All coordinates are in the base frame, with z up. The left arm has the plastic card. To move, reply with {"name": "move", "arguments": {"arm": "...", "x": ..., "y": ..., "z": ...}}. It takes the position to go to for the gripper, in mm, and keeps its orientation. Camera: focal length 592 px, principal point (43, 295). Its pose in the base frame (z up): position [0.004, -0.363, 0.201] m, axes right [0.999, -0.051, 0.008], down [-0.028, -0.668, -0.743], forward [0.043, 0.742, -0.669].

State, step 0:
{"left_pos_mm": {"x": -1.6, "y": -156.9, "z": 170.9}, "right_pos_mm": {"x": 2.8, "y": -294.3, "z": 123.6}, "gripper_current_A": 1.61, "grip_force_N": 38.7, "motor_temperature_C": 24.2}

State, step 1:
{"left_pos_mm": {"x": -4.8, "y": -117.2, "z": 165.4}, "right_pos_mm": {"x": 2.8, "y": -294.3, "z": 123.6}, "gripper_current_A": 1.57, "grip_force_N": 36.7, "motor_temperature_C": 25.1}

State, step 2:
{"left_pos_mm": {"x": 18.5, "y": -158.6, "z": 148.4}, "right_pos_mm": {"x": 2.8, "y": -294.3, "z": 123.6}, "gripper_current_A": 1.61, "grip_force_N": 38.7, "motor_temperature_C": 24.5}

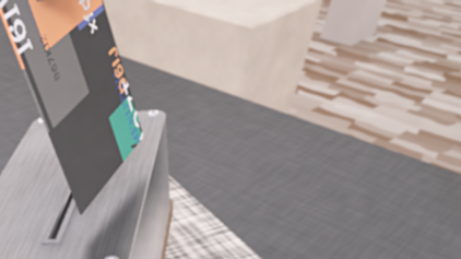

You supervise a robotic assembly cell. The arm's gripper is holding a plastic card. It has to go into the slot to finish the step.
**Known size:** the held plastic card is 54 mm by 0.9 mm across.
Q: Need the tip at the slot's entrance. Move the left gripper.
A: {"name": "move", "arguments": {"arm": "left", "x": 2.5, "y": -158.2, "z": 138.5}}
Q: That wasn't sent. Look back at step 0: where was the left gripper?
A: {"x": -1.6, "y": -156.9, "z": 170.9}
